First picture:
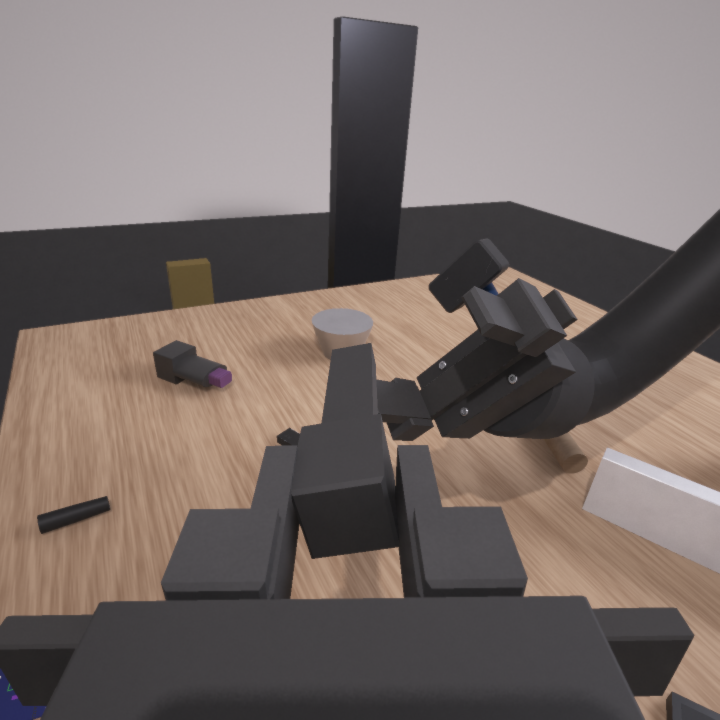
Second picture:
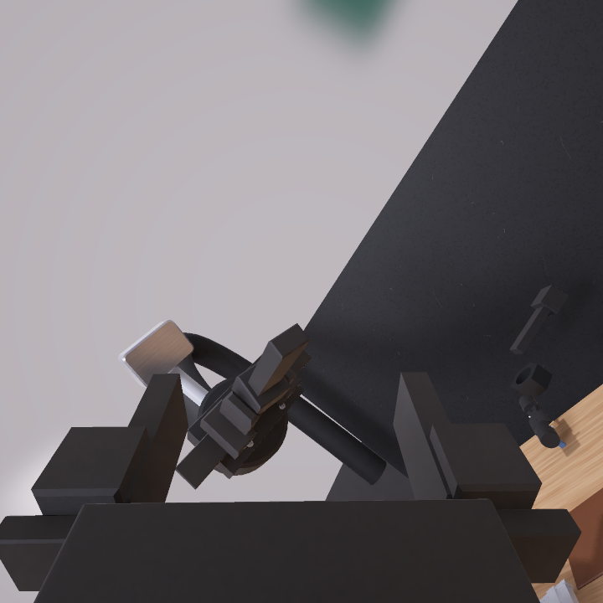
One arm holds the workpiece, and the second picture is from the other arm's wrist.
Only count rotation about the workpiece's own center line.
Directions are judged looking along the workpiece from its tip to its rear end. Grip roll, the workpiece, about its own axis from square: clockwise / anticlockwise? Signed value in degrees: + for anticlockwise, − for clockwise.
-12
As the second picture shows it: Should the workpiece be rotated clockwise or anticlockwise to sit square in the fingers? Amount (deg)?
Anticlockwise, 12°
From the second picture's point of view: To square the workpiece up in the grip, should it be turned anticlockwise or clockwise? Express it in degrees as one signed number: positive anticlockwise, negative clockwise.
12
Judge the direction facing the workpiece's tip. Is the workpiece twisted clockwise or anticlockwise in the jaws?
Clockwise
